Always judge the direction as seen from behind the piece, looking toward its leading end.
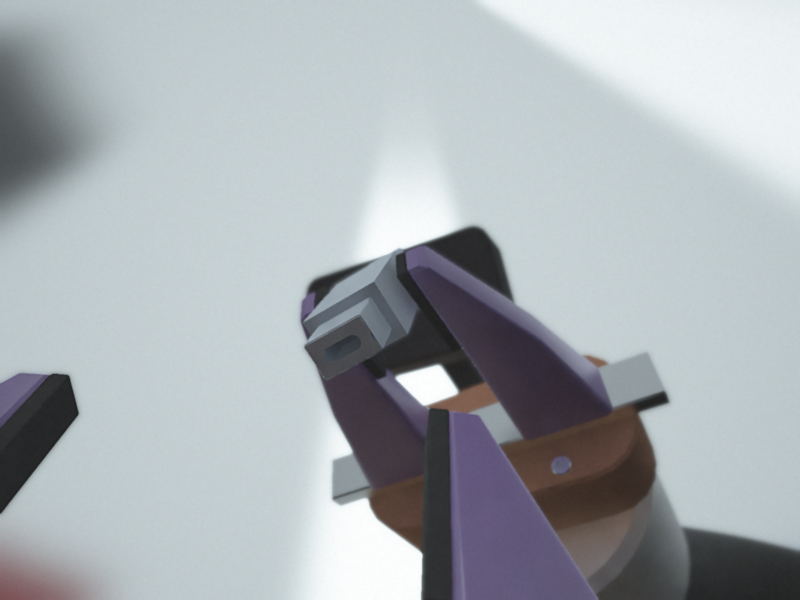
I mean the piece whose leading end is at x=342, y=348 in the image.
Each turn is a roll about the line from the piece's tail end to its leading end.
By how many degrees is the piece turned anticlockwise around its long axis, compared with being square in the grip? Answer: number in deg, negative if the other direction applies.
-6
